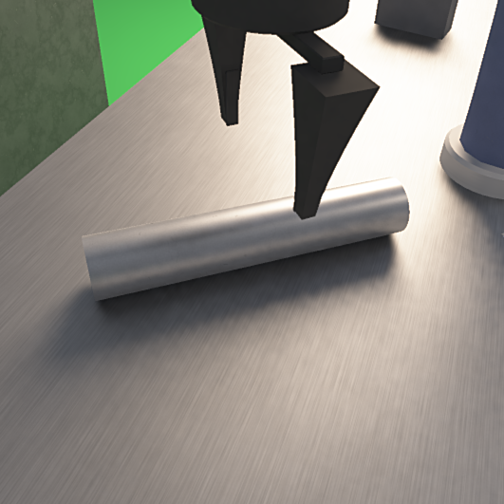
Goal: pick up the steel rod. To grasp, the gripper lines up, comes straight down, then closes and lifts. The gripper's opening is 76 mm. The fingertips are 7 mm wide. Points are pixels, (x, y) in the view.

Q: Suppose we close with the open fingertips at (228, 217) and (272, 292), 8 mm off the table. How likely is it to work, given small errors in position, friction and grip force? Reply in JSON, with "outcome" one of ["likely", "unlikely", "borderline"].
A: {"outcome": "borderline"}
